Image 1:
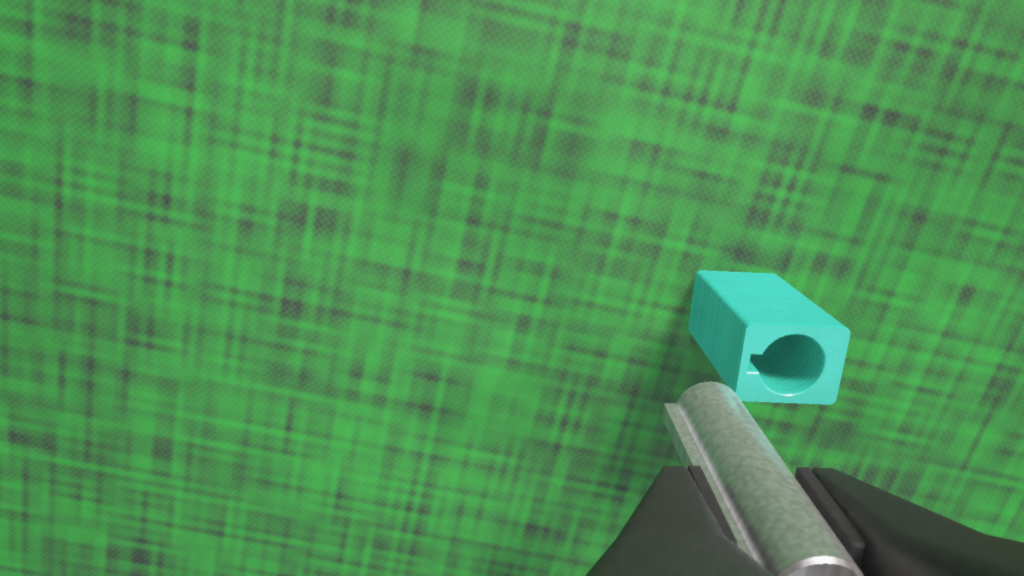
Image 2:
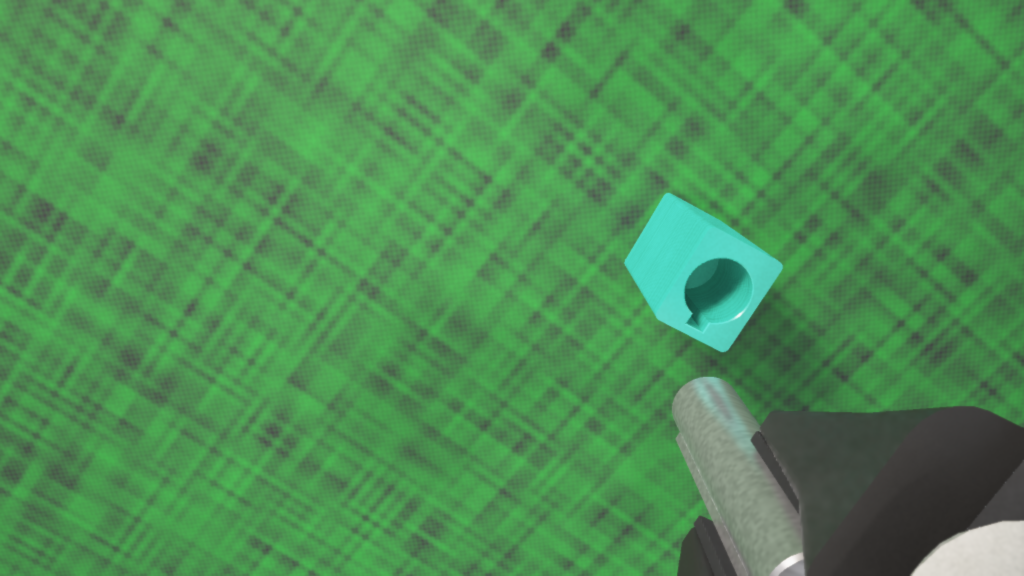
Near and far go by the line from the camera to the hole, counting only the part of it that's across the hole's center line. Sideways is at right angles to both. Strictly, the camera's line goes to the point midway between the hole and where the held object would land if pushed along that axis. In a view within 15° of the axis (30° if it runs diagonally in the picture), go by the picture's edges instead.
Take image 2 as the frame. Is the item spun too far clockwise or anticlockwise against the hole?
anticlockwise
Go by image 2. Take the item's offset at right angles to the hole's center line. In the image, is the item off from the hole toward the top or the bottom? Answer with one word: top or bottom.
bottom
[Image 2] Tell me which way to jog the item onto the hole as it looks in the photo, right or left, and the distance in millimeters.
Right, 4.0 millimeters
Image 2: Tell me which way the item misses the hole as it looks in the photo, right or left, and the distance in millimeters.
Left, 4.0 millimeters
